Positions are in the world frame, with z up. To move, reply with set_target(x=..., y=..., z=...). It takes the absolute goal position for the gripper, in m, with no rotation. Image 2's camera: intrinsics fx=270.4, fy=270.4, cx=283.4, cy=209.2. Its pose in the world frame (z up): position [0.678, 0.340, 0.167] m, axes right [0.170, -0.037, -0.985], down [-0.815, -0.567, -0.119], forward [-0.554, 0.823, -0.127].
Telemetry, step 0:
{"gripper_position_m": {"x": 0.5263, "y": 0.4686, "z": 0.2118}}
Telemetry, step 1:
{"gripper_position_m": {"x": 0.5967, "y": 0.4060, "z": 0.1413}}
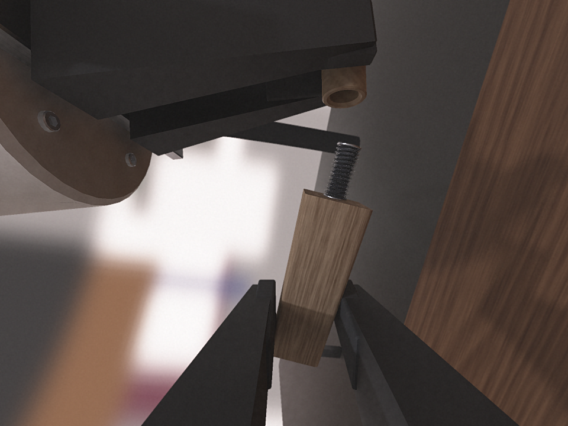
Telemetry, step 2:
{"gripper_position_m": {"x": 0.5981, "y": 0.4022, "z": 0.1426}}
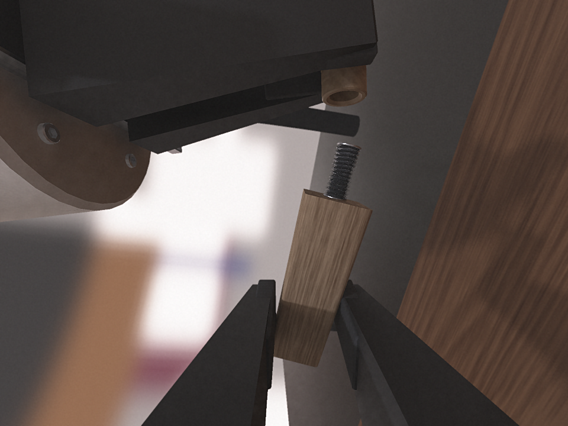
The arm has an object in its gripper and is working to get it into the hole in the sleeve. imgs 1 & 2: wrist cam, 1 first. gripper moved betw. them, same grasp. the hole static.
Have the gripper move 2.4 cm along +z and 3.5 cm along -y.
set_target(x=0.5981, y=0.3672, z=0.1666)
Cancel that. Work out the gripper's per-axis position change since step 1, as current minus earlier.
{"x": 0.0014, "y": -0.0038, "z": 0.0013}
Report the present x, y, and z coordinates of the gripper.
{"x": 0.5981, "y": 0.4022, "z": 0.1426}
